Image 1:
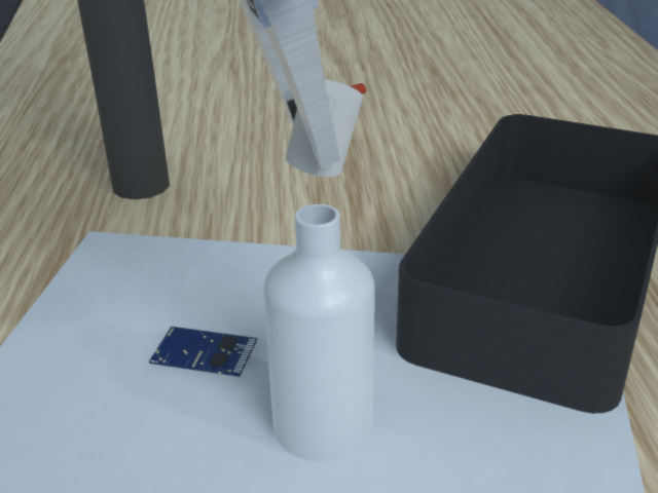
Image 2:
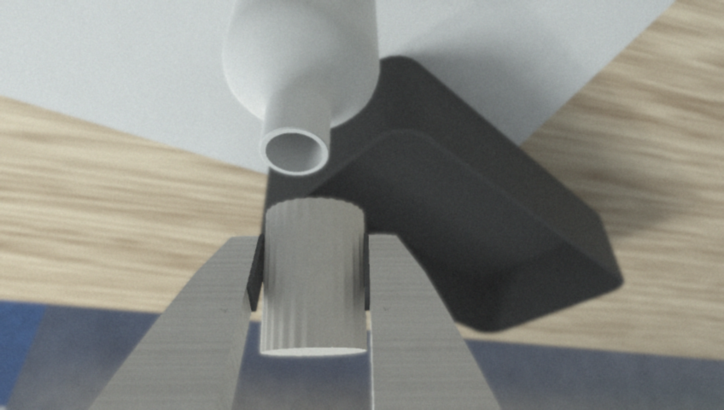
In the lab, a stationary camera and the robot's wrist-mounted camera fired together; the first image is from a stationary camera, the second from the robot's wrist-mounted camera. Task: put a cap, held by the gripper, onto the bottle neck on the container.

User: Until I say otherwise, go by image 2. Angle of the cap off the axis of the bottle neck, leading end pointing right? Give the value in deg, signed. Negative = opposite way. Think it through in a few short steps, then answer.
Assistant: Leading end at (315, 215)
30 mm back along its center line: (314, 347)
If it were straight, that would be at (309, 337)
The difference has a component of 6.9 px right
At about 4.85 px/mm, that's 6.9 / 4.85 = 1.4 mm
Its tail end leans asin(1.4 / 30) = 3° that way, so its leading end points left
Answer: -3

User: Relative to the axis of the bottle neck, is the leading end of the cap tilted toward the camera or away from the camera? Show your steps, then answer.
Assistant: If it were straight, the cap would be seen about 54° from end-on
It's seen about 70° from end-on
Its tail end leans 70 - 54 = 16° away from the camera, so its leading end points toward the camera
Answer: Toward

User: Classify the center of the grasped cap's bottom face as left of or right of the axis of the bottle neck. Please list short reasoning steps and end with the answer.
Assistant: Leading end at (315, 215), bottle neck at (294, 153)
Gap along the axis ≈ 19.4 mm
Pushed straight on, it lands at (318, 155)
Its miss has a component of 24.0 px right
Scale that way ≈ 3.89 px/mm
Offset = 24.0 / 3.89 = 6.2 mm
Answer: Right
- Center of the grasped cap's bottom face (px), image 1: (313, 164)
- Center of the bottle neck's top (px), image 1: (317, 214)
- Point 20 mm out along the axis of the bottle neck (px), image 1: (316, 169)
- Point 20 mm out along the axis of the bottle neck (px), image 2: (288, 215)
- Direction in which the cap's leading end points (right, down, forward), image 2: [-0.03, -0.94, 0.35]
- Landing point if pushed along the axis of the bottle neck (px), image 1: (314, 207)
